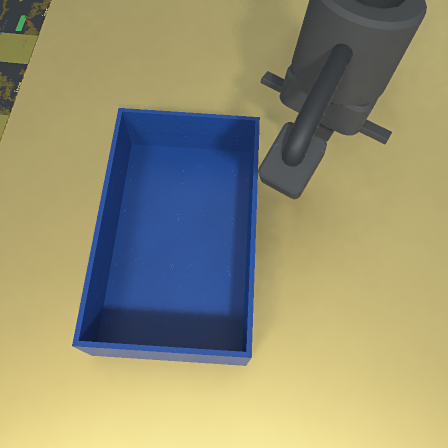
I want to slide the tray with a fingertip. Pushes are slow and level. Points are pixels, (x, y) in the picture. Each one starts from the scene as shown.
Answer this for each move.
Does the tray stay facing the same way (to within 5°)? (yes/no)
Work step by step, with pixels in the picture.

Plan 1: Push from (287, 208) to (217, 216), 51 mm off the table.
Center of mass: (180, 234)
The line of the push goes through the center of mass.
That leaves almost no lever to turn it.
Answer: yes

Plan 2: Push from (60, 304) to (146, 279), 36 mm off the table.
Center of mass: (180, 234)
Looking along the push, its line passes 37 mm right of the center of mass.
Pushing on the right turns it counterclockwise.
Answer: no

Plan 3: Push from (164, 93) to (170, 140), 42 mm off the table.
Center of mass: (180, 234)
Looking along the push, its line passes 3 mm left of the center of mass.
That leaves almost no lever to turn it.
Answer: yes

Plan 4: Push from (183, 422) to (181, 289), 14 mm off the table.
Center of mass: (180, 234)
The line of the push goes through the center of mass.
That leaves almost no lever to turn it.
Answer: yes

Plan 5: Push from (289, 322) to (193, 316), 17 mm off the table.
Center of mass: (180, 234)
Looking along the push, its line passes 72 mm left of the center of mass.
Pushing on the left turns it clockwise.
Answer: no

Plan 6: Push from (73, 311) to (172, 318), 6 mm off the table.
Center of mass: (180, 234)
Looking along the push, its line passes 72 mm right of the center of mass.
Pushing on the right turns it counterclockwise.
Answer: no
